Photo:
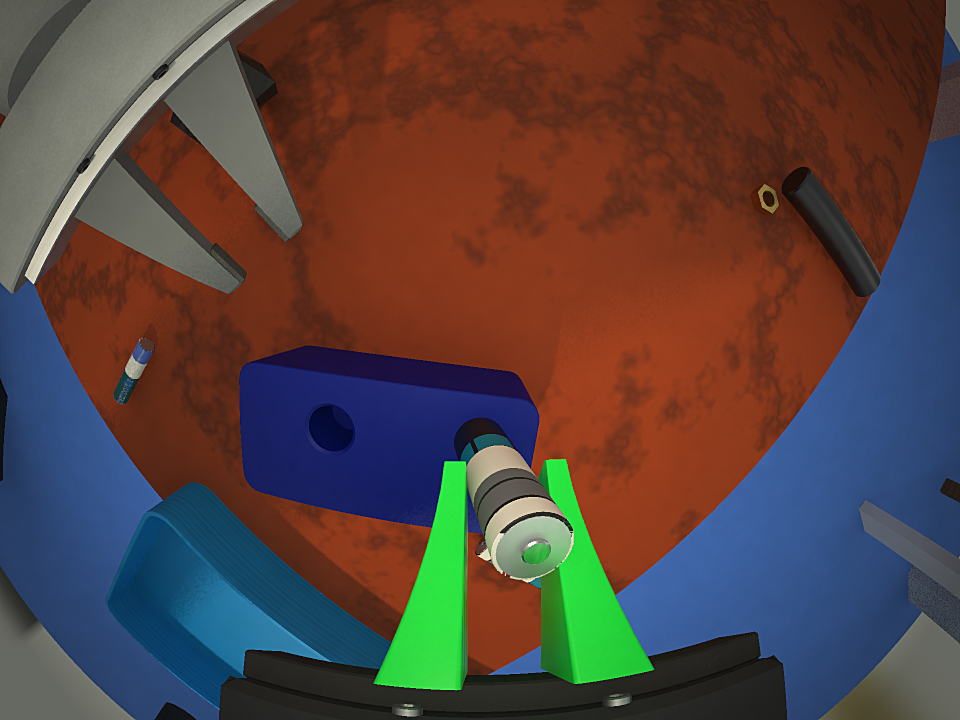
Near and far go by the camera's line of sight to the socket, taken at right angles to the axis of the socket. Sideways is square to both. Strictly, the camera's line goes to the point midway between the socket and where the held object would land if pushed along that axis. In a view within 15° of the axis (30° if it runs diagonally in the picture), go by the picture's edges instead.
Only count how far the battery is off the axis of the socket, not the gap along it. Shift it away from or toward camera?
Away

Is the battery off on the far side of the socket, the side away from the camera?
No

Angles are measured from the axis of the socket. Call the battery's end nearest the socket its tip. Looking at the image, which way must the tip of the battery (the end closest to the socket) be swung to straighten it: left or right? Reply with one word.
right

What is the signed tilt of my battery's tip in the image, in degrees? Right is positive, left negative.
-9.1°

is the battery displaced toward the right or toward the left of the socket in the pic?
toward the right
